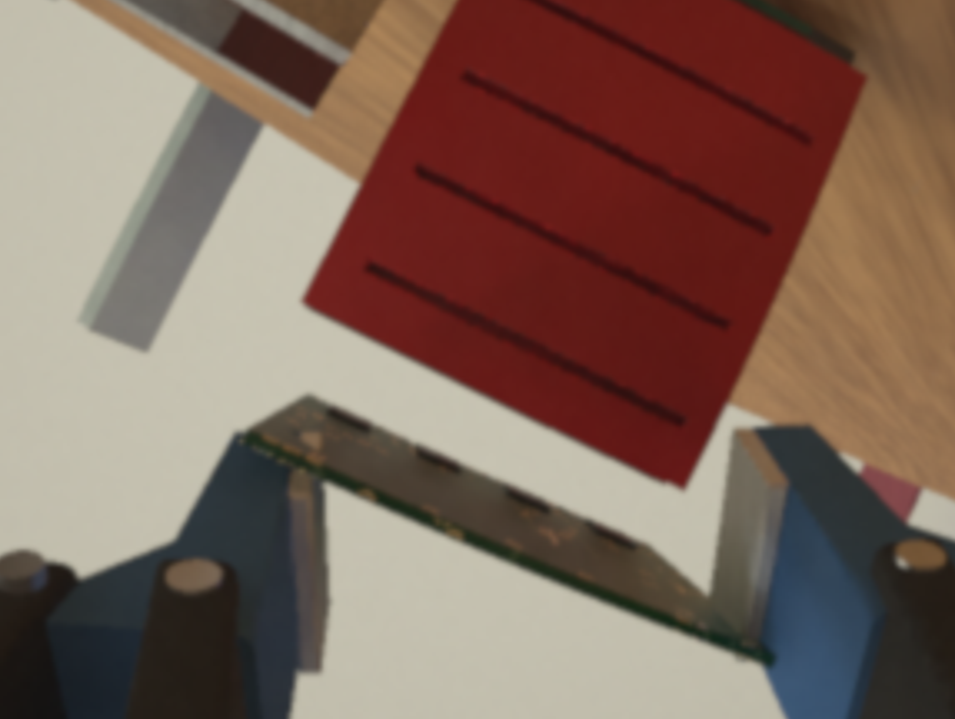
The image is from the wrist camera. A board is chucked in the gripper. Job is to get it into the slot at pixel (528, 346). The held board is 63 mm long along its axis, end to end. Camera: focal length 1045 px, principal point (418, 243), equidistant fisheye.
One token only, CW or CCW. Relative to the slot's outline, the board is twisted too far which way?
CCW
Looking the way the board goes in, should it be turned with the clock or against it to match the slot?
With it
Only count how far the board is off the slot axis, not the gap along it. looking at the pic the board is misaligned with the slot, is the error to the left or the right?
to the left
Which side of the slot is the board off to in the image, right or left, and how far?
Left, 8.9 mm
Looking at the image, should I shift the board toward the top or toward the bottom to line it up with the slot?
Shift it toward the top of the image.
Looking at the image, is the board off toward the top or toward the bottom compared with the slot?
It's off toward the bottom of the image.
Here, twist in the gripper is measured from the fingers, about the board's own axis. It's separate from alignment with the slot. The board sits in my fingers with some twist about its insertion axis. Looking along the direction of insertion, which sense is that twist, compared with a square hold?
Clockwise
